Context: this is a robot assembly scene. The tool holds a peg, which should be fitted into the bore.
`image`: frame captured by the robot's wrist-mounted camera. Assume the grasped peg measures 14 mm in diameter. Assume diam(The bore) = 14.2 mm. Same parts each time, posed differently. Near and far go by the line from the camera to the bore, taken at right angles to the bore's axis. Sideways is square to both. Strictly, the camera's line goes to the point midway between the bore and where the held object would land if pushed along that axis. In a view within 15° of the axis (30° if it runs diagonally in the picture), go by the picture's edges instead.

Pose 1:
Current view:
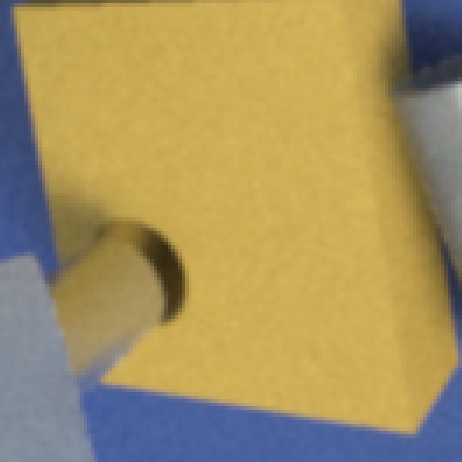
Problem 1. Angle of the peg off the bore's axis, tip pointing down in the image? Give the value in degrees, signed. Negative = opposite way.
0
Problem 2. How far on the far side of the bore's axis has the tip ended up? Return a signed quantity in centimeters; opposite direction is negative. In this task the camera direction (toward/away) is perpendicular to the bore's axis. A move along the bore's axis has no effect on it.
0.00
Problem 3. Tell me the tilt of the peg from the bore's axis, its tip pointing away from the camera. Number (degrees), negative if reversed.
0
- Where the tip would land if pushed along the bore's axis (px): (137, 272)

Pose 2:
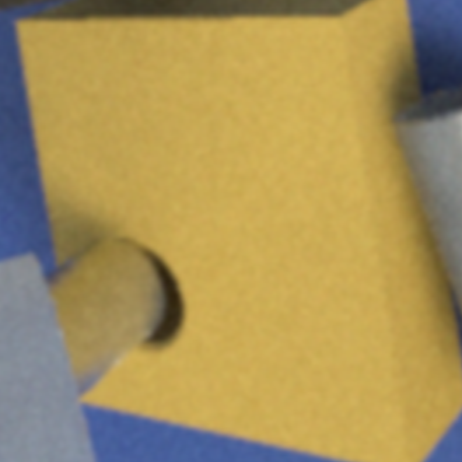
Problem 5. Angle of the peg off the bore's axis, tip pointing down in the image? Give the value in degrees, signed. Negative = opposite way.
-3
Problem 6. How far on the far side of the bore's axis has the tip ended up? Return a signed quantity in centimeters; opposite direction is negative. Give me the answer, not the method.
0.06
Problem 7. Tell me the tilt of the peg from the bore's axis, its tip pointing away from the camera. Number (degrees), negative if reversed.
2
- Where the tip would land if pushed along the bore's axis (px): (124, 283)
